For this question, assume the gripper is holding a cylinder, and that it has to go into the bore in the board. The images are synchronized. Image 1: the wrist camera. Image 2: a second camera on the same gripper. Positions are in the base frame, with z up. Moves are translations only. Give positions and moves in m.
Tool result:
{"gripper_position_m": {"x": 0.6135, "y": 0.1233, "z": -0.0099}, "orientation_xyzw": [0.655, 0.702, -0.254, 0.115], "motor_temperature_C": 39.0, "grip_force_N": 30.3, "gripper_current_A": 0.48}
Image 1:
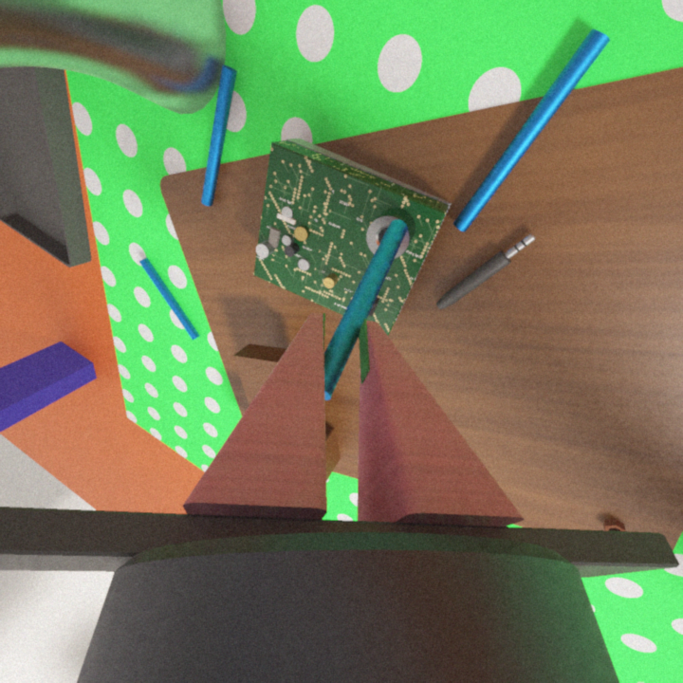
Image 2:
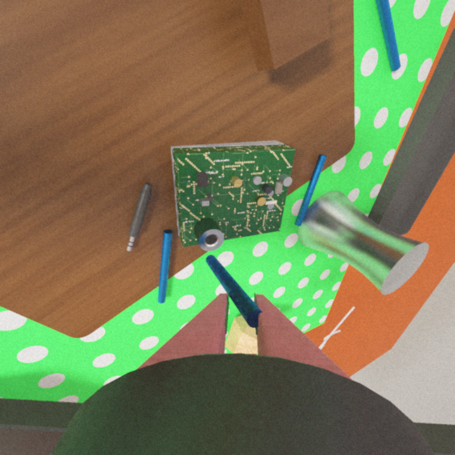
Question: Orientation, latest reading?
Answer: [0.655, 0.702, -0.254, 0.115]
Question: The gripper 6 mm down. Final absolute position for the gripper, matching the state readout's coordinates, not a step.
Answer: {"x": 0.6135, "y": 0.1233, "z": -0.0159}
